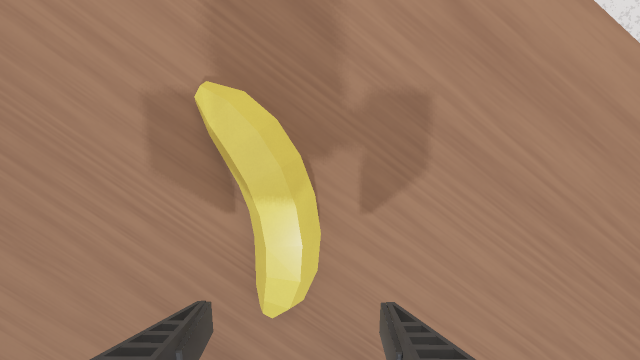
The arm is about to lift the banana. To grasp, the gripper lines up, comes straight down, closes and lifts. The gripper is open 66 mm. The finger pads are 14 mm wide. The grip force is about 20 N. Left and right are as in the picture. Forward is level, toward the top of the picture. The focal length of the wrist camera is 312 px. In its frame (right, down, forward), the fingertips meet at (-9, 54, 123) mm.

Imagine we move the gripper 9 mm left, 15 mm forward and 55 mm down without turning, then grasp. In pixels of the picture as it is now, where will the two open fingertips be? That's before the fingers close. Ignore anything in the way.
(228, 229) and (346, 230)

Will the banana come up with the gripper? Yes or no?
Yes

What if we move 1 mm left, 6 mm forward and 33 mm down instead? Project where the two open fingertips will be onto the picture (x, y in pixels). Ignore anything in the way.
(232, 263) and (365, 264)

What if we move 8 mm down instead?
(219, 304) and (376, 305)

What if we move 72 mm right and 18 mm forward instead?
(396, 276) and (569, 277)

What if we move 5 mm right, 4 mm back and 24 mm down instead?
(242, 292) and (381, 292)

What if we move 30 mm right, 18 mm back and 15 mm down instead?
(291, 331) and (438, 333)
